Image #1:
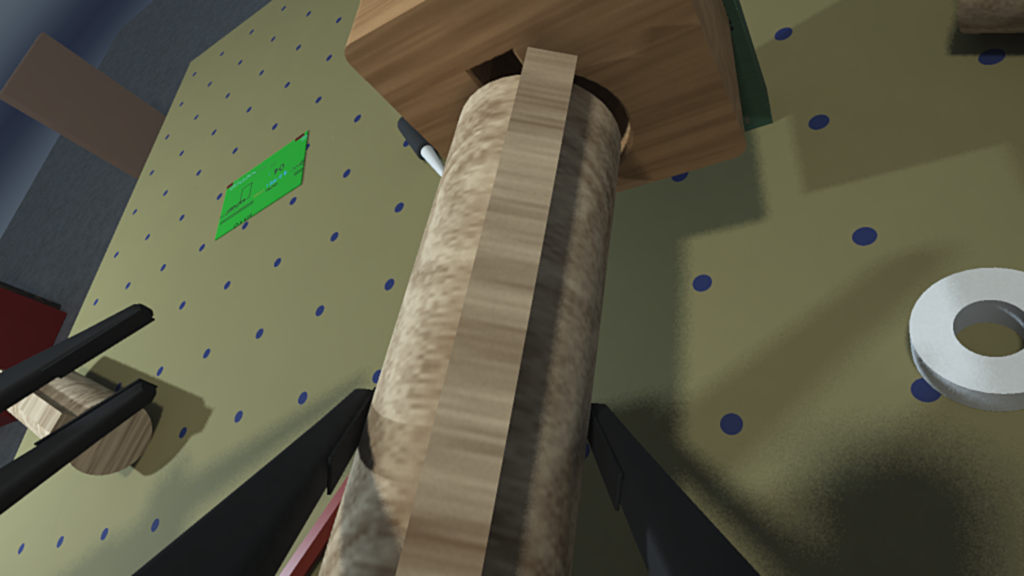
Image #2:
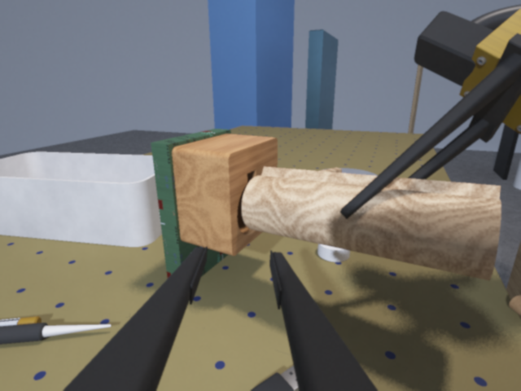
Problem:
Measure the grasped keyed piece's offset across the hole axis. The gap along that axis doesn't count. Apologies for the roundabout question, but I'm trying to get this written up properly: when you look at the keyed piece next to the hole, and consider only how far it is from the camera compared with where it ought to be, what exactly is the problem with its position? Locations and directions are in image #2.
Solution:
It's too close to the camera
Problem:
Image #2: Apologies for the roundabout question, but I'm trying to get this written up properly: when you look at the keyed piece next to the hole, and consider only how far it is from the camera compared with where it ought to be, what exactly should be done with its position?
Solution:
Move it farther from the camera
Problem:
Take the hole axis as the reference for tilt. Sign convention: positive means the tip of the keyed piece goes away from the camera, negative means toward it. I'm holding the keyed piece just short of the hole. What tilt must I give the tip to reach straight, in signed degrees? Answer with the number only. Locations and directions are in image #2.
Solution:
-5
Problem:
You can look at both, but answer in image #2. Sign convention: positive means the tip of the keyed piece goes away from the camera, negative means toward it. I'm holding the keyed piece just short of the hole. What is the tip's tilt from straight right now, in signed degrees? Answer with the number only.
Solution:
5
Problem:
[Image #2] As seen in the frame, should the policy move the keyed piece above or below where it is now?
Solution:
Below
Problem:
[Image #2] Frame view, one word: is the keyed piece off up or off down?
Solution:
up
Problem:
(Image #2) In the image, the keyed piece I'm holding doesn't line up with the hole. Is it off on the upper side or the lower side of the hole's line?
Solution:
upper
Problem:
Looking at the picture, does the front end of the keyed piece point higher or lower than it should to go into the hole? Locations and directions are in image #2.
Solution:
lower
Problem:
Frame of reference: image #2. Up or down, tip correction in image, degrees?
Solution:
Up 2°
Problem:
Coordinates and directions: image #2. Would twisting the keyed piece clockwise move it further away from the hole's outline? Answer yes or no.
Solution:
Yes
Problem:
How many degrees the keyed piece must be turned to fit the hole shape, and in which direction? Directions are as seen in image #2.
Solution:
36° counterclockwise
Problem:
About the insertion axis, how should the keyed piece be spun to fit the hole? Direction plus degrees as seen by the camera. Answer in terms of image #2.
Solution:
CCW 36°
